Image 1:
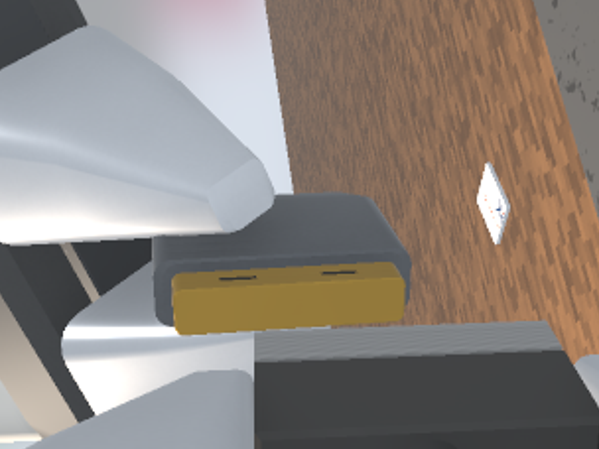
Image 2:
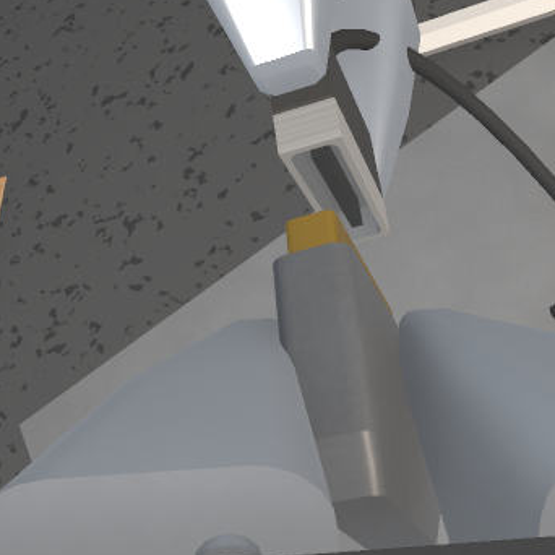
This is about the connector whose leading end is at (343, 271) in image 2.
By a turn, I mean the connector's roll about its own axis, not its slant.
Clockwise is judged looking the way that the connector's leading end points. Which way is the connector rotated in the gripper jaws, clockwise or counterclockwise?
Counterclockwise
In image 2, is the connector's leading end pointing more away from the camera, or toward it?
Away
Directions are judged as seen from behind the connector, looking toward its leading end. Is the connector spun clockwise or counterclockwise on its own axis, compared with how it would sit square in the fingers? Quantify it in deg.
22° counterclockwise
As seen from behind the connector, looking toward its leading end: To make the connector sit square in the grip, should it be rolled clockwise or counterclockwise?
Clockwise
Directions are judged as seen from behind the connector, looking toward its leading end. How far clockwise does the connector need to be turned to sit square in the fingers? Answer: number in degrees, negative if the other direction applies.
22
